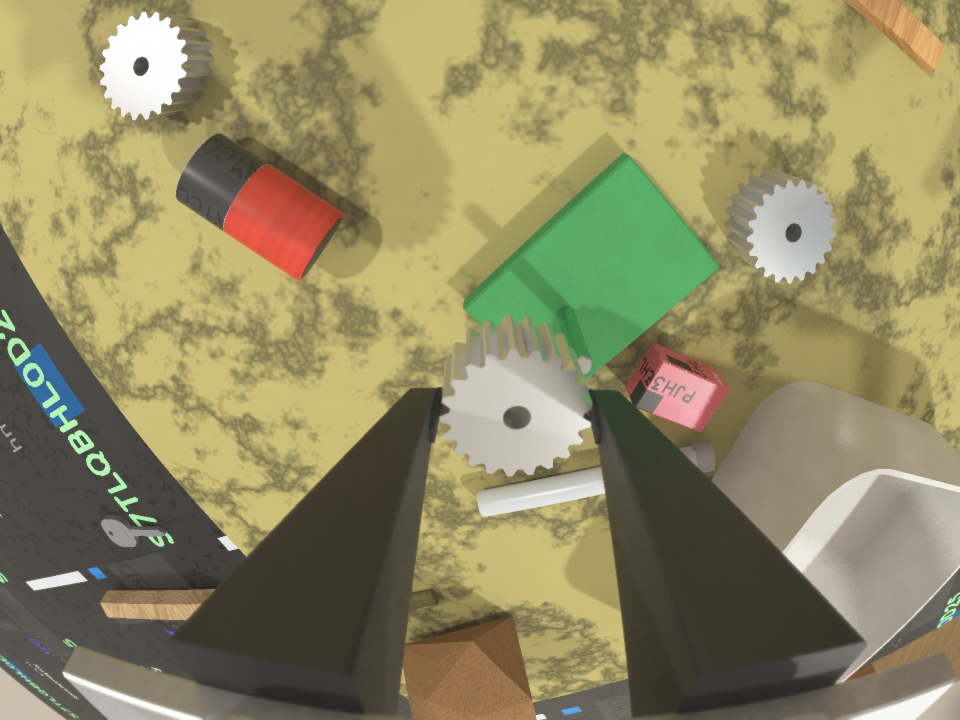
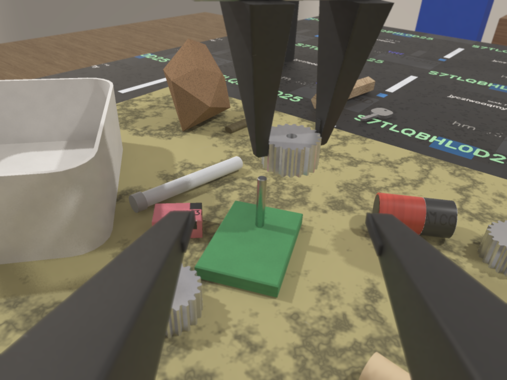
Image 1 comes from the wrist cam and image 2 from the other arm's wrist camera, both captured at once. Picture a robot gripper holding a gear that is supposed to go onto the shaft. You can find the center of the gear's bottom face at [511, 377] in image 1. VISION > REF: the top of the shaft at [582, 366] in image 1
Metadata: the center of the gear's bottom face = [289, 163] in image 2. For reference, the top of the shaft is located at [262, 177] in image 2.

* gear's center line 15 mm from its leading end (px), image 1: [515, 409]
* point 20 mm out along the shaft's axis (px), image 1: [594, 406]
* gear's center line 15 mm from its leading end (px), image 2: [291, 141]
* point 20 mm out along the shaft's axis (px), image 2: [263, 148]
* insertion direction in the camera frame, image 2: [-0.03, 0.84, 0.54]
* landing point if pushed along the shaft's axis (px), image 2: [289, 171]
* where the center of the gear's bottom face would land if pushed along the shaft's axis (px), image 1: [510, 366]

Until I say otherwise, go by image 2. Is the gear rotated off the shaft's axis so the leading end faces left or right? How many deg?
right, 1°

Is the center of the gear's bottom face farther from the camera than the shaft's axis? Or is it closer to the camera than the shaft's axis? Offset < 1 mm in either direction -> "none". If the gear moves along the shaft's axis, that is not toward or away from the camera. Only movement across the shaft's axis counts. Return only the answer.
farther

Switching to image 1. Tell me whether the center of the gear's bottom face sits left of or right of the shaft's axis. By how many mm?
left, 19 mm

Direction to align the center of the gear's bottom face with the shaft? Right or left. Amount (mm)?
right, 19 mm
